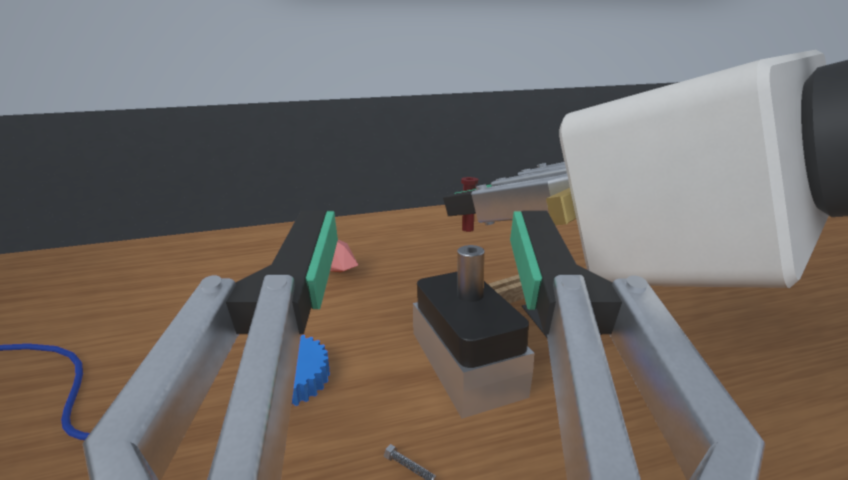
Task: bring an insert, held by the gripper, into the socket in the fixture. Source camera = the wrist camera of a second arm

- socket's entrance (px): [470, 250]
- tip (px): [467, 229]
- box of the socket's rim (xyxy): [464, 247, 477, 252]
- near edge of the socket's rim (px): [470, 252]
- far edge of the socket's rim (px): [470, 247]
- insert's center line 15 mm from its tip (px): [468, 203]
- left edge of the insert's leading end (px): [461, 229]
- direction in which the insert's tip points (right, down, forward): [0.00, 0.94, 0.35]
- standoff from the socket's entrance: 11.9 mm
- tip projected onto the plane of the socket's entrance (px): [467, 249]
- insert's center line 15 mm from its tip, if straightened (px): [468, 203]
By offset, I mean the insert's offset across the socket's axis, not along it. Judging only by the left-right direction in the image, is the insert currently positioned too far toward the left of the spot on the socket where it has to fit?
Yes
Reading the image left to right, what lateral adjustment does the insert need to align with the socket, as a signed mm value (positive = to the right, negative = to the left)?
+1.8 mm
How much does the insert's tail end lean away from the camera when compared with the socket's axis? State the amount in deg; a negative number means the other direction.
2
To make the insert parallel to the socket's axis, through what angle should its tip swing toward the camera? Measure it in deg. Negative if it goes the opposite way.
-2
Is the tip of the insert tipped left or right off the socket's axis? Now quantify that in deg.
left, 2°
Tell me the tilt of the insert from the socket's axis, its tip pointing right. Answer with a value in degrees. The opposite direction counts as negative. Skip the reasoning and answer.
-2
